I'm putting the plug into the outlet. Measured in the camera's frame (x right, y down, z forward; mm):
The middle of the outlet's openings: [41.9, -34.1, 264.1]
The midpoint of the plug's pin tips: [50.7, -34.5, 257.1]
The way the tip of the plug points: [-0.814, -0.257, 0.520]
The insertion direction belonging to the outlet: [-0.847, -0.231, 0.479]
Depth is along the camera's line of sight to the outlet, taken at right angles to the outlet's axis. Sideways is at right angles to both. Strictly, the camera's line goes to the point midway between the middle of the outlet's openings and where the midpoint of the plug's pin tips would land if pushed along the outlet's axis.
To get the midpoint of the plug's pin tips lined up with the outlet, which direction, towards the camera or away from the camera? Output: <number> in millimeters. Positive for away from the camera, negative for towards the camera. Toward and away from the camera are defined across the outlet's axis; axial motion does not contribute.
1.6
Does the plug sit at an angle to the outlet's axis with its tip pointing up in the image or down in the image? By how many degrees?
up, 1°
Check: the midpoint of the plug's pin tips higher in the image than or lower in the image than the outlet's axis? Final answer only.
higher
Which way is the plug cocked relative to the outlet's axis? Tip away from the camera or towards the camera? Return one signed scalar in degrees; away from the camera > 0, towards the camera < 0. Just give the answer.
3
